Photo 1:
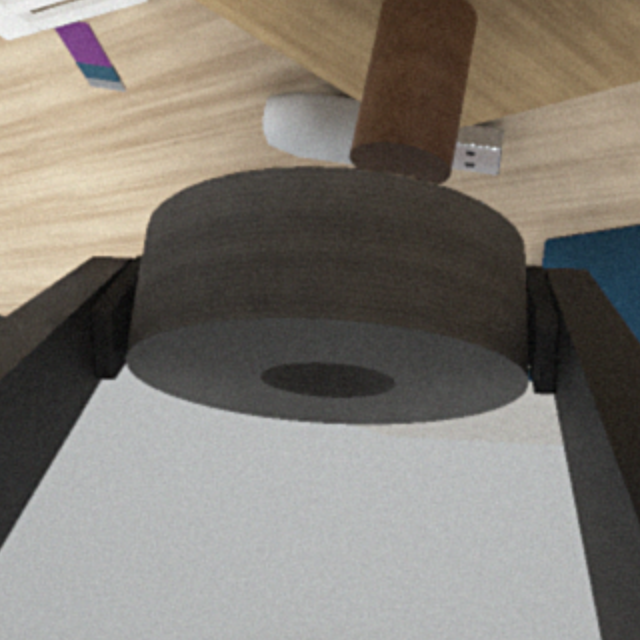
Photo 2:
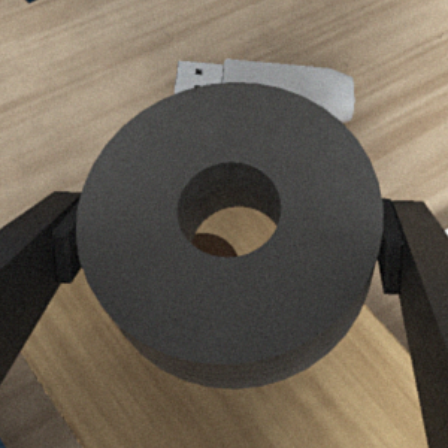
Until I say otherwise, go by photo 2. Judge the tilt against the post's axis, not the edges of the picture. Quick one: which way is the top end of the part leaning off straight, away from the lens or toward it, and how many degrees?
Toward the lens, 4°
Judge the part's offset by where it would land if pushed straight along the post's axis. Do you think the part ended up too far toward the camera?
Yes
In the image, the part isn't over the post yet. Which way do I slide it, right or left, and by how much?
Left, 5.1 mm
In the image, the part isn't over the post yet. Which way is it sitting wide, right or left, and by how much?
Right, 5.1 mm
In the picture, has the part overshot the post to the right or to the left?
It has overshot to the right.
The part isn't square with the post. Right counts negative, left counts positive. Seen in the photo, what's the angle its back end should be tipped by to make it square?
-8°
